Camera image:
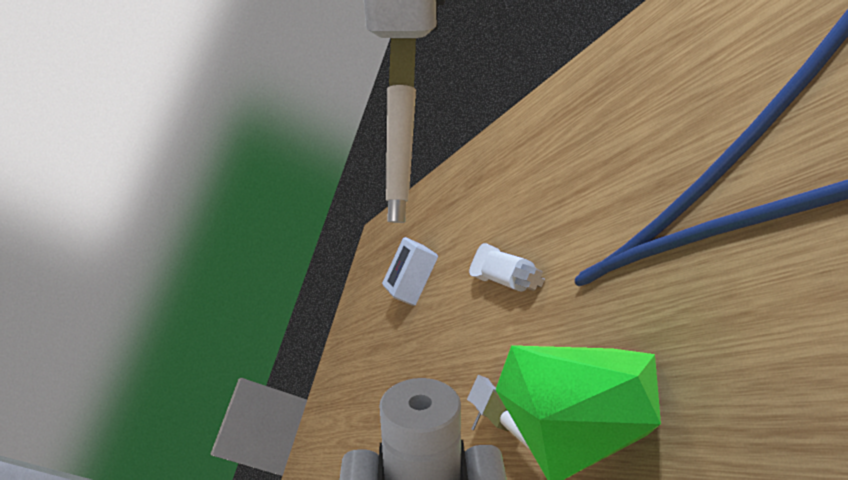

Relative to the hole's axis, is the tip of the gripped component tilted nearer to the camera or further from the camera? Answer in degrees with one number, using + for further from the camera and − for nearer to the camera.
-30.0
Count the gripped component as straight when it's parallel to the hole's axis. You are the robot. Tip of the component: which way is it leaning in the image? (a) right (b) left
b
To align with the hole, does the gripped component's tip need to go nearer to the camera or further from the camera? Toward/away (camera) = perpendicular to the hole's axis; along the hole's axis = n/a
nearer
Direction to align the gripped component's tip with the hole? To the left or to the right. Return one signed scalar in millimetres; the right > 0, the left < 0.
3.2
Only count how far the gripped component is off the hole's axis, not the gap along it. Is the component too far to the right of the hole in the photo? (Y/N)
N
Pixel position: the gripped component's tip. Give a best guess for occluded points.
[396, 222]
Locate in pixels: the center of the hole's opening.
[420, 402]
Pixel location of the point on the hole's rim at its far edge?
[419, 394]
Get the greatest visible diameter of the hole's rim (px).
23 px
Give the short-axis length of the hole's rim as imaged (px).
16 px
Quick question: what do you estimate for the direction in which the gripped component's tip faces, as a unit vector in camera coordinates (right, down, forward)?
[-0.04, 1.00, -0.07]
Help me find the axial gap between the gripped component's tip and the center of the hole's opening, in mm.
22.0 mm
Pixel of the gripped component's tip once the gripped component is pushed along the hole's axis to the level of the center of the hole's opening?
[400, 311]
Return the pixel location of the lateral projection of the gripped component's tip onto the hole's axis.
[416, 298]
